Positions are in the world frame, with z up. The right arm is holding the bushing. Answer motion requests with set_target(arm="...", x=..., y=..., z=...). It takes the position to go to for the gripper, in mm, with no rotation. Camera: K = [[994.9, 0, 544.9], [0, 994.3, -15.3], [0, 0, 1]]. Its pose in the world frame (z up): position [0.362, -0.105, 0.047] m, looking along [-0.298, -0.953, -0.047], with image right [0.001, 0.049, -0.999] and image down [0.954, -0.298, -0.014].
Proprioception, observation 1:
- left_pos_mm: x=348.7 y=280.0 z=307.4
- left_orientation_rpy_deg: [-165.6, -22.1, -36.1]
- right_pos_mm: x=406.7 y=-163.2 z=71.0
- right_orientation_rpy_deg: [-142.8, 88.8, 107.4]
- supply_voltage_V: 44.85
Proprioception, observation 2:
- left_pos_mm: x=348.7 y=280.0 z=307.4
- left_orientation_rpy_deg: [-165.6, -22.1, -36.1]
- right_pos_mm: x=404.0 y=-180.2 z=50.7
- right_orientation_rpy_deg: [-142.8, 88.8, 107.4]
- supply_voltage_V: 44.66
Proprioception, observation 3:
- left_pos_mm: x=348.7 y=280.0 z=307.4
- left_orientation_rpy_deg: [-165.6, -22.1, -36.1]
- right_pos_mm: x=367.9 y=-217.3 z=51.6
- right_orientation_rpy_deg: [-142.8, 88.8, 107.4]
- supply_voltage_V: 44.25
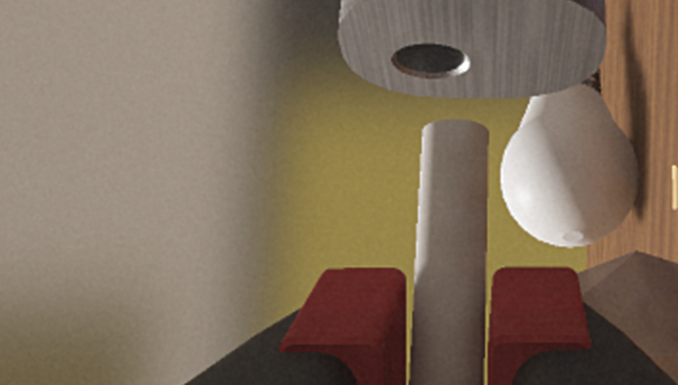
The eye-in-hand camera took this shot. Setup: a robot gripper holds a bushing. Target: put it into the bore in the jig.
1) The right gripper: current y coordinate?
-217.3 mm
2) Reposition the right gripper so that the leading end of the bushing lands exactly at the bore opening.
set_target(arm="right", x=358.6, y=-221.9, z=55.1)
